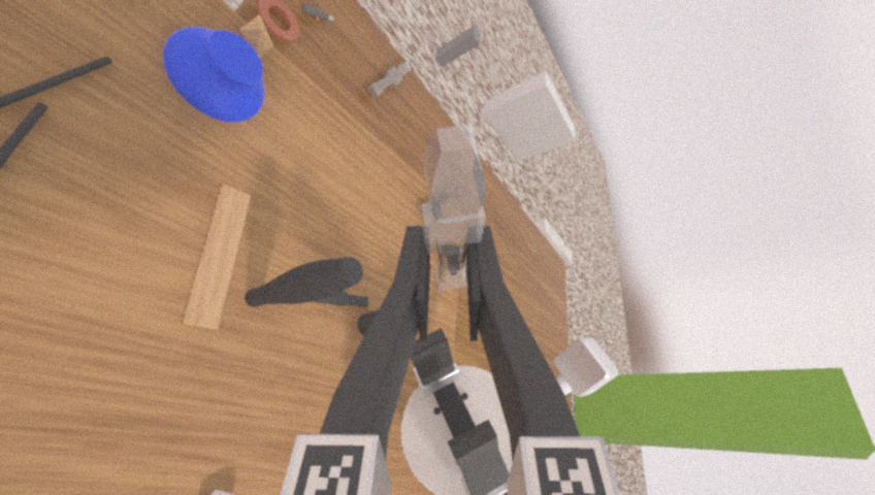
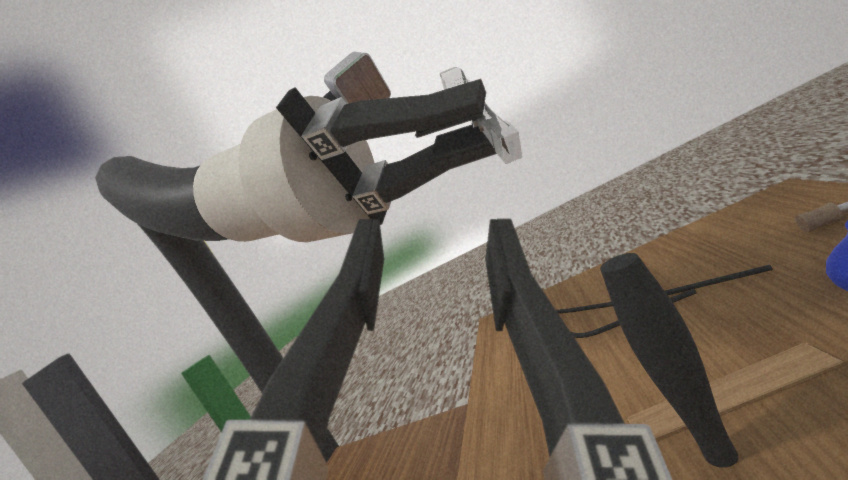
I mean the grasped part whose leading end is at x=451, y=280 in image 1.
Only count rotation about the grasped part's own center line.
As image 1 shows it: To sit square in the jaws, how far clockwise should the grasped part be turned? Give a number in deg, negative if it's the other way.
9.9
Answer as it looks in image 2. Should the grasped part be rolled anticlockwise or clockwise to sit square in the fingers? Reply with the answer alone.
anticlockwise
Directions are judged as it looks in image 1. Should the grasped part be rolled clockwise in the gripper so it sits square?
yes
